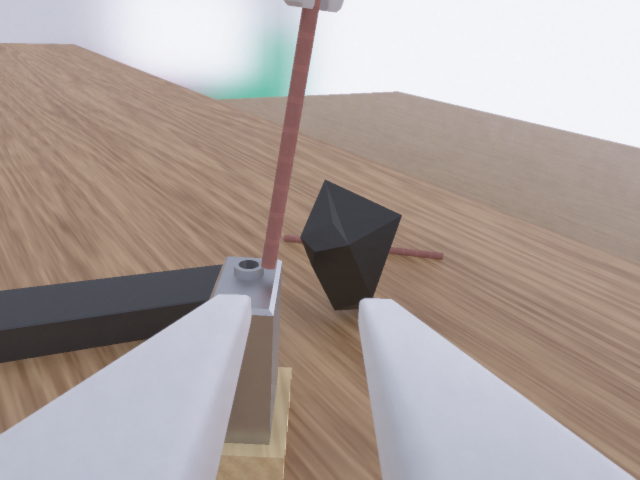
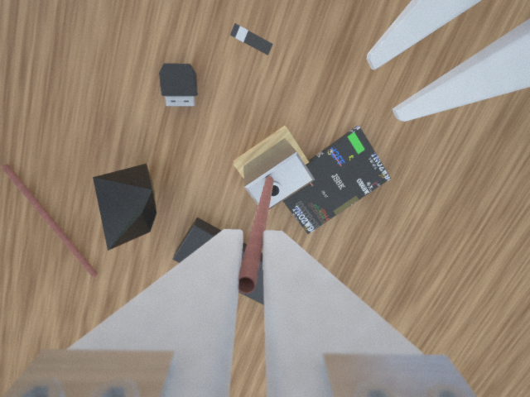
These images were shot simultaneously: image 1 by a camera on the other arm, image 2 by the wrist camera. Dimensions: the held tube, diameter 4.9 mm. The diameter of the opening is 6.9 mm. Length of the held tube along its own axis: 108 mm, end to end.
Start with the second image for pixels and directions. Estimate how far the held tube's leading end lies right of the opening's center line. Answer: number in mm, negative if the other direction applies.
-0.4
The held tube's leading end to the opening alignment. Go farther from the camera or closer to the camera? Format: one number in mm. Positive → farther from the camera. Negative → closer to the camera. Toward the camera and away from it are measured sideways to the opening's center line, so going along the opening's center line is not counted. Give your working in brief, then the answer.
The second image: tip at (269, 180), opening at (273, 190)
The first image: tip at (268, 266), opening at (248, 264)
Let g be the gap along the axis, d the offset away from the second image's camera, and s the offset to the right in the second image
s ≈ -0.4 mm
In the second image it looks -6.3 mm out along the axis: 0.33 g + 0.94 d = -6.3
In the first image it looks -0.7 mm out along the axis: 0.89 g + 0.18 d - 0.42 s = -0.7
Solving: g = 0.4 mm, d = -6.8 mm
So: 6.8
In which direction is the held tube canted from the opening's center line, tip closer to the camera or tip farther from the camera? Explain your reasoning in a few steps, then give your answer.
Tip at (269, 180)
50 mm back along its center line: (263, 208)
If it were straight, that would be at (280, 213)
The difference has a component of 9.7 px closer to the camera
At about 2.19 px/mm, that's 9.7 / 2.19 = 4.4 mm
Its tail end leans asin(4.4 / 50) = 5° that way, so its tip points farther from the camera
So: Farther
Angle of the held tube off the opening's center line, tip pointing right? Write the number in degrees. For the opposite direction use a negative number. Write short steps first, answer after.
Tip at (269, 180)
50 mm back along its center line: (263, 208)
If it were straight, that would be at (280, 213)
The difference has a component of 14.5 px left
At about 2.37 px/mm, that's 14.5 / 2.37 = 6.1 mm
Its tail end leans asin(6.1 / 50) = 7° that way, so its tip points right
So: 7
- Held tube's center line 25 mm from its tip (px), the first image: (280, 194)
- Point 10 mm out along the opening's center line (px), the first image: (249, 237)
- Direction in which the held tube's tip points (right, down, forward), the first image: [-0.19, 0.93, 0.32]
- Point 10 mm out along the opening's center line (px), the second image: (275, 196)
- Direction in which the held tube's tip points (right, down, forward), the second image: [0.07, -0.29, 0.95]
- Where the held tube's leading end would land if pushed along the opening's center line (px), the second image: (269, 180)
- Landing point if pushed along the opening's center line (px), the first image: (268, 267)
